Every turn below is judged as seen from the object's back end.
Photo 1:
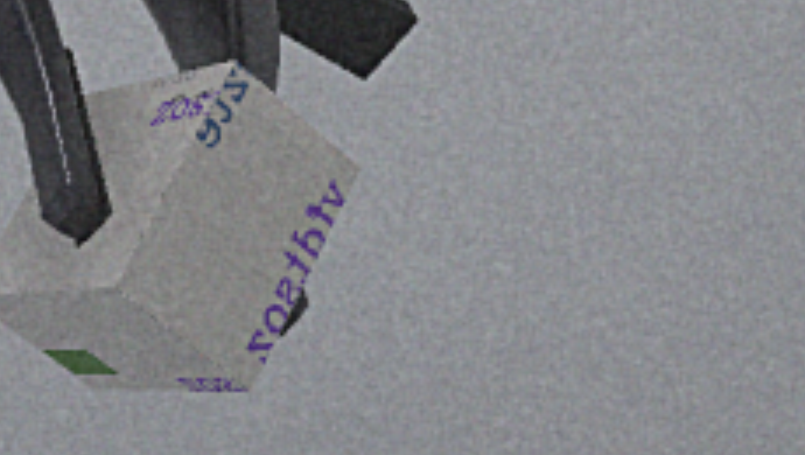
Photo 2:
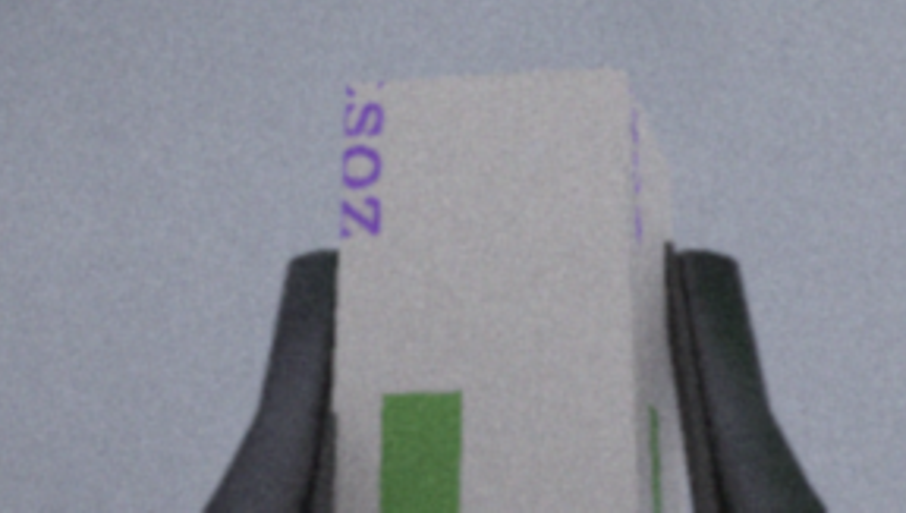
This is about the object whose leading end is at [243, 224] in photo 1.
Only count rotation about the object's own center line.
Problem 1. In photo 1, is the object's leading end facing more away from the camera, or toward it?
toward
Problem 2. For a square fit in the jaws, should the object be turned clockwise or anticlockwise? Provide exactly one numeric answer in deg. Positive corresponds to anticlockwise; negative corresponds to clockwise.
-11.3
